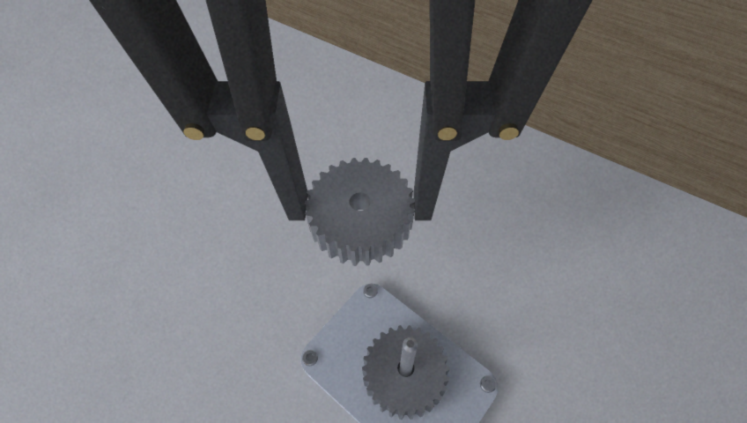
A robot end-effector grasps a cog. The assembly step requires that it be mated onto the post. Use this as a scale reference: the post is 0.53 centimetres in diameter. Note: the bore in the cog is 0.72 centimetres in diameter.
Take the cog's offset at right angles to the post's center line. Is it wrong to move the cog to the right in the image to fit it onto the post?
No

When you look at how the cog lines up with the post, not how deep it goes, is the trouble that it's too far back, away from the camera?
Yes

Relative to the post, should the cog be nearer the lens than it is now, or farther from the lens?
Nearer
